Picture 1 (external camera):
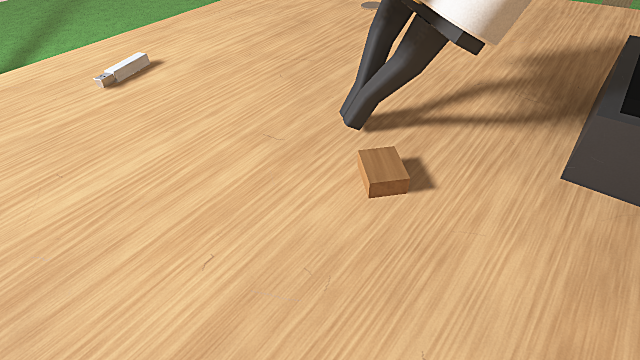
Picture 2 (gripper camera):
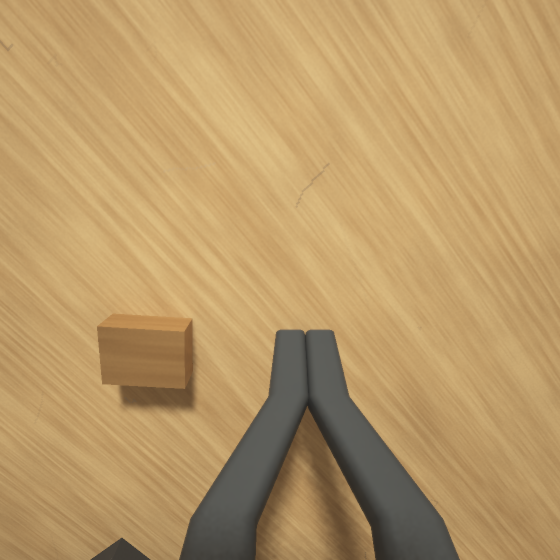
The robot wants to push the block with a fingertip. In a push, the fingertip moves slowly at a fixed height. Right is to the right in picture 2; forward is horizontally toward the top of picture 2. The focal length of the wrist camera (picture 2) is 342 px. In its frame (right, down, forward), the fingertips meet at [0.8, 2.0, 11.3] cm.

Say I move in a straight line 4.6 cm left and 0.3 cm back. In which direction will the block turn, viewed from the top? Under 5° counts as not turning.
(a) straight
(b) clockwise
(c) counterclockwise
a

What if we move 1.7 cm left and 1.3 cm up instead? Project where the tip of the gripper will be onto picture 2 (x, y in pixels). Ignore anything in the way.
[251, 359]

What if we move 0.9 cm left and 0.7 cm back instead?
[275, 359]

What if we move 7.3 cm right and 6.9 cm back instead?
[489, 500]

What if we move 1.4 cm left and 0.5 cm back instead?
[261, 354]
